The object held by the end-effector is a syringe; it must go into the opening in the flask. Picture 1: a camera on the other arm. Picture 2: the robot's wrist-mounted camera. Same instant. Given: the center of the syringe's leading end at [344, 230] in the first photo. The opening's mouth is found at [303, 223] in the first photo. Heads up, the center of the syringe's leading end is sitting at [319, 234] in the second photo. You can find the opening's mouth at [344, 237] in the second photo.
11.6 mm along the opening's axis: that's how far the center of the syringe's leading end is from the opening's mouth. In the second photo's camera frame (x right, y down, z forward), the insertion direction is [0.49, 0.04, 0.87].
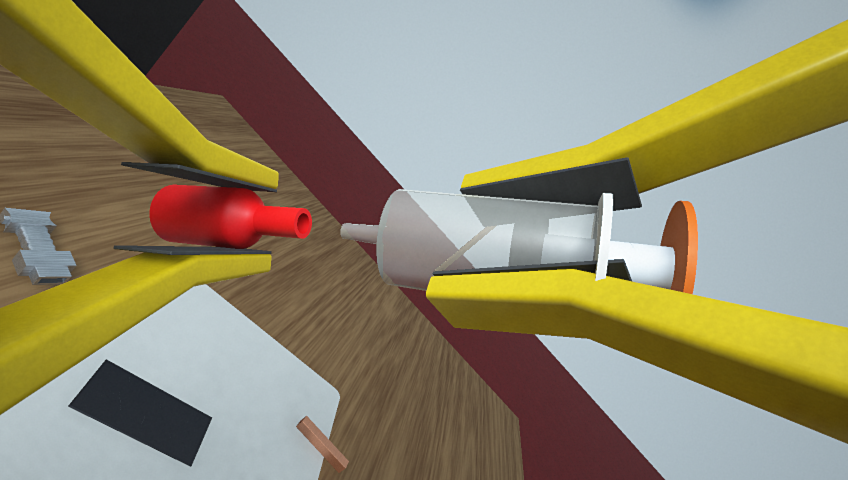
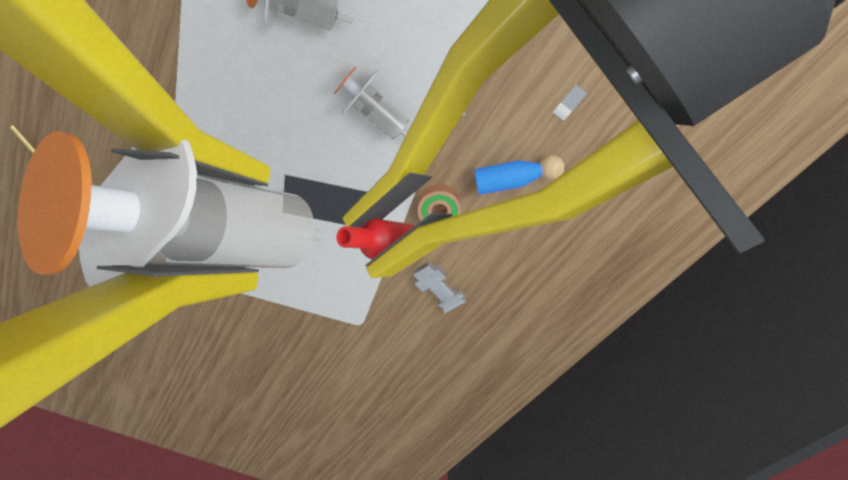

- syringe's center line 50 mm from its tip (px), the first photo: [541, 254]
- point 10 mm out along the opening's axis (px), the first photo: [336, 226]
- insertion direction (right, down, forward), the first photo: [-0.94, -0.08, 0.32]
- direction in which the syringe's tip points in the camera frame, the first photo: [-0.94, -0.11, 0.32]
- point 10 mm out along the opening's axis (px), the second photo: [326, 235]
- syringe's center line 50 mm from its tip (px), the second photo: [180, 218]
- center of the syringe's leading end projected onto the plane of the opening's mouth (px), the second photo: [340, 236]
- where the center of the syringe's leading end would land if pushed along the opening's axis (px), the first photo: [306, 227]
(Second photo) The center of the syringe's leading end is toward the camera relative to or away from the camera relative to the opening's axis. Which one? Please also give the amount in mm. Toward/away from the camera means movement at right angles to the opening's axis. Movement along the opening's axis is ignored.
away, 1.8 mm
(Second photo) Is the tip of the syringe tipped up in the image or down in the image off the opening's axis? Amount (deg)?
down, 2 degrees
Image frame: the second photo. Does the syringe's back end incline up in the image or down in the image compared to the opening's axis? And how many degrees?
up, 2 degrees
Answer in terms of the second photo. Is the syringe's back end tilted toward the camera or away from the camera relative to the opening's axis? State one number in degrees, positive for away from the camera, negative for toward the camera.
1
